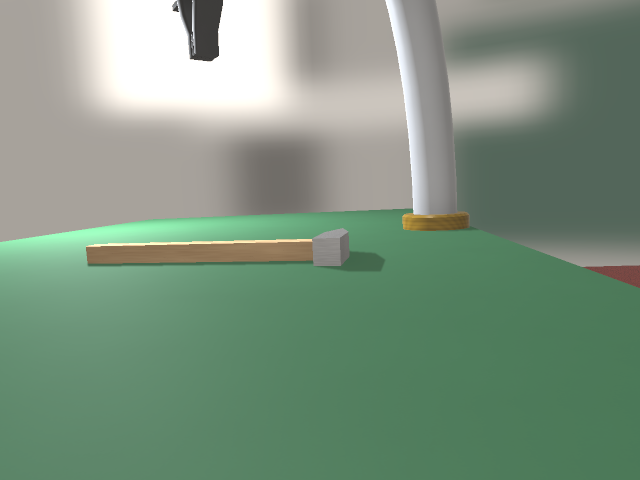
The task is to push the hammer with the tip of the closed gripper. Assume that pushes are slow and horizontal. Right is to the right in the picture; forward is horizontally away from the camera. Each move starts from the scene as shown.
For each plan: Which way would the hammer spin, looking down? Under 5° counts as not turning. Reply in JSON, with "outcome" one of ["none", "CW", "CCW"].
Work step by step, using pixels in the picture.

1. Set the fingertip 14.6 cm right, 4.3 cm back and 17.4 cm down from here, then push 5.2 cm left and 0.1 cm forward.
Center of mass: (312, 247)
Path: (375, 242) to (314, 245)
Looking along the push, its line passes 0.1 cm left of the center of mass.
That leaves almost no lever to turn it.
Answer: {"outcome": "none"}

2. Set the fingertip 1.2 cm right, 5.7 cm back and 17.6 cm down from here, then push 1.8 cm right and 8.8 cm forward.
Center of mass: (312, 247)
Path: (216, 254) to (253, 241)
Looking along the push, its line passes 7.5 cm left of the center of mass.
Pushing on the left turns it clockwise.
Answer: {"outcome": "CW"}

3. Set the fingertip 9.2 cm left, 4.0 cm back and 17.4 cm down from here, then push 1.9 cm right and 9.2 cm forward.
Center of mass: (312, 247)
Path: (102, 254) to (160, 241)
Looking along the push, its line passes 18.1 cm left of the center of mass.
Pushing on the left turns it clockwise.
Answer: {"outcome": "CW"}
